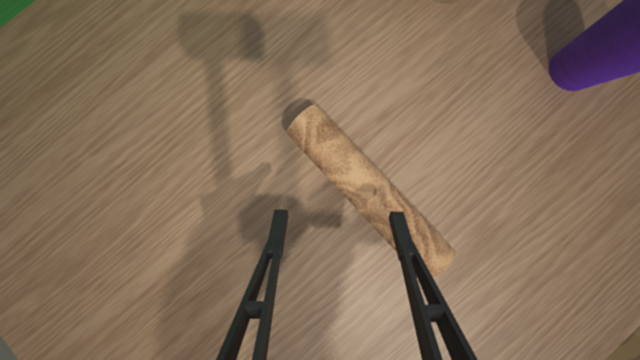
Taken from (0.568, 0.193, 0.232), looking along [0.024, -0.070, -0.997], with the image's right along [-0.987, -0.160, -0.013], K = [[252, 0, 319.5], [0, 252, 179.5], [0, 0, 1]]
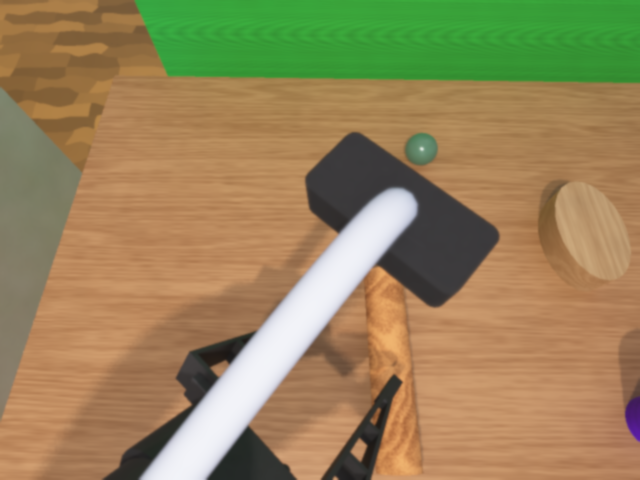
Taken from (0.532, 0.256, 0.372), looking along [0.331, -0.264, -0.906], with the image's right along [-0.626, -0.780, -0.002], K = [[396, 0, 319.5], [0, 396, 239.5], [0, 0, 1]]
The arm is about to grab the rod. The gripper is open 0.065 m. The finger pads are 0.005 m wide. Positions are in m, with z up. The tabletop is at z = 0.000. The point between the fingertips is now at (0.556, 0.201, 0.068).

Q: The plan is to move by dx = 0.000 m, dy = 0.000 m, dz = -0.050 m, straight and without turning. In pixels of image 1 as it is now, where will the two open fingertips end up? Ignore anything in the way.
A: (296, 209) and (373, 210)

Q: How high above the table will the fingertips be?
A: 0.018 m

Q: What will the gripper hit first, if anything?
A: The rod

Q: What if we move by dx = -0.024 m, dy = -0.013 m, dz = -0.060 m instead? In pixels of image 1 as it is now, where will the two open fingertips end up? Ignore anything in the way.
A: (327, 199) and (400, 200)

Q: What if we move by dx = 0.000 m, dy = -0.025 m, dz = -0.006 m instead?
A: (295, 175) and (391, 176)
